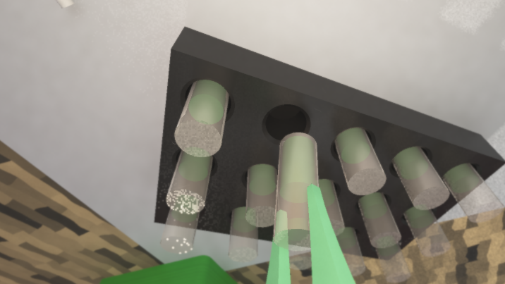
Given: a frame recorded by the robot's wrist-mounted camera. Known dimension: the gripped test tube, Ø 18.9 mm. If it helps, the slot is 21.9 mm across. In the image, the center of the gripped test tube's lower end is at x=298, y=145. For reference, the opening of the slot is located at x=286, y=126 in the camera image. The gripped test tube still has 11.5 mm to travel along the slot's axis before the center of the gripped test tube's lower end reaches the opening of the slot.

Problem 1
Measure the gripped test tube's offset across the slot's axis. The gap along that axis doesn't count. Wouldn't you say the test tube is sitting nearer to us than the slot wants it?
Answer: No
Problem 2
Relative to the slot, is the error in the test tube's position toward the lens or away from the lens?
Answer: Away from the lens
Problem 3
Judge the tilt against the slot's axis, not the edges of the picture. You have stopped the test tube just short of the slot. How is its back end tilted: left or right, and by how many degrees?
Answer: Left, 7°
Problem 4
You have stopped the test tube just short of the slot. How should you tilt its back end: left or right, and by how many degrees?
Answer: Right, 7°
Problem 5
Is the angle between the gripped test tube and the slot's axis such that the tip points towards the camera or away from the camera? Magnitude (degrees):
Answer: 6° towards
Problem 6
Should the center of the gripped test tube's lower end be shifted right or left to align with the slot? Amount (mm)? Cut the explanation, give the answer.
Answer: 4.8 mm left
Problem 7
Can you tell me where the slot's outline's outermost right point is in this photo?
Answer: x=306, y=123
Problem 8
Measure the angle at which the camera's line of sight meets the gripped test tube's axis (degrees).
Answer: 44
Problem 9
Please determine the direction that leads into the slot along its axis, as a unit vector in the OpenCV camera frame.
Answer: [-0.06, -0.71, 0.70]
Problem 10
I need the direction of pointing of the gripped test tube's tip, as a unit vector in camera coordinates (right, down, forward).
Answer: [0.04, -0.79, 0.61]
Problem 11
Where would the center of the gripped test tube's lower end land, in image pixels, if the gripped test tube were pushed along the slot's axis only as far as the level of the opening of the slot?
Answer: x=296, y=132
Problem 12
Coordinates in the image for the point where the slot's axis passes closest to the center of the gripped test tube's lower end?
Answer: x=287, y=139
